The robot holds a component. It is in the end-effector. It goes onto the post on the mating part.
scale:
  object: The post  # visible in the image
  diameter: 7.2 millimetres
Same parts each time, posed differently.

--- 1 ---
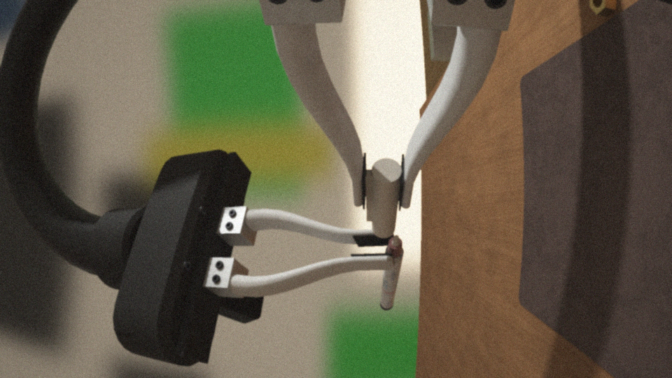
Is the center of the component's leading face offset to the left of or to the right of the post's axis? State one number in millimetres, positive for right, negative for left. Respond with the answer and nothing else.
-6.3
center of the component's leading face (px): (383, 227)
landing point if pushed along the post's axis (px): (383, 230)

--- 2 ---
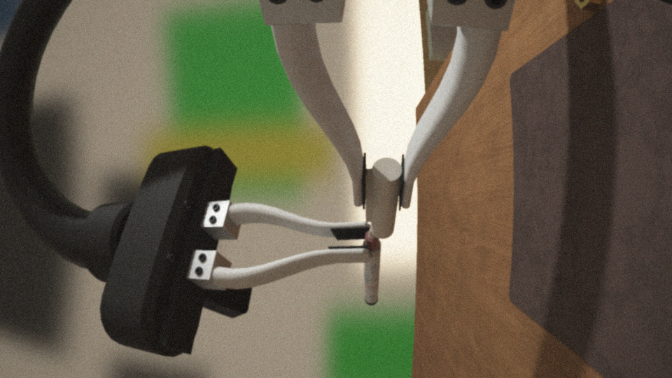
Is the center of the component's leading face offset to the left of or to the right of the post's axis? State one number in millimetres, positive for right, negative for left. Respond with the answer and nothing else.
+4.7
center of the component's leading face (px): (382, 228)
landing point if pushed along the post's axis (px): (382, 231)

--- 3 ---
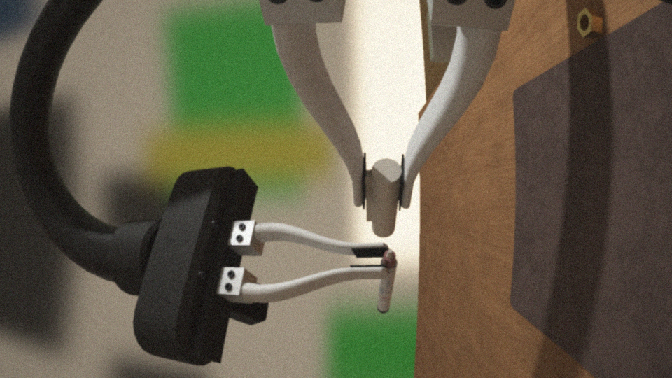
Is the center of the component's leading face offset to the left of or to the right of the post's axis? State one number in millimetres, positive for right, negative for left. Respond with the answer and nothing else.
-4.4
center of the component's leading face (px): (383, 227)
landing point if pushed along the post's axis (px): (381, 249)

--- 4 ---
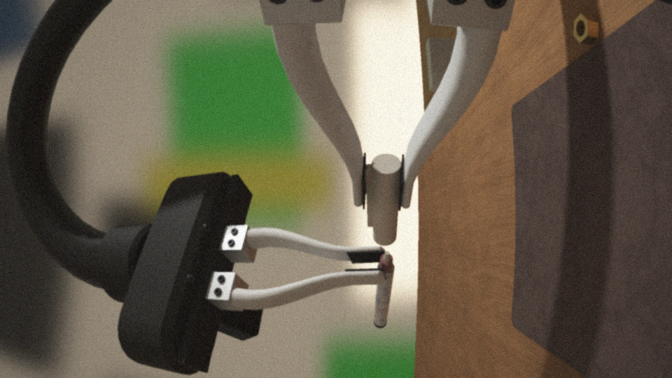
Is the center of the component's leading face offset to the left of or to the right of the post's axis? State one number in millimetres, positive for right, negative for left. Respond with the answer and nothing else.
-1.9
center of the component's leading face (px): (384, 236)
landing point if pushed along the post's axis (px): (383, 255)
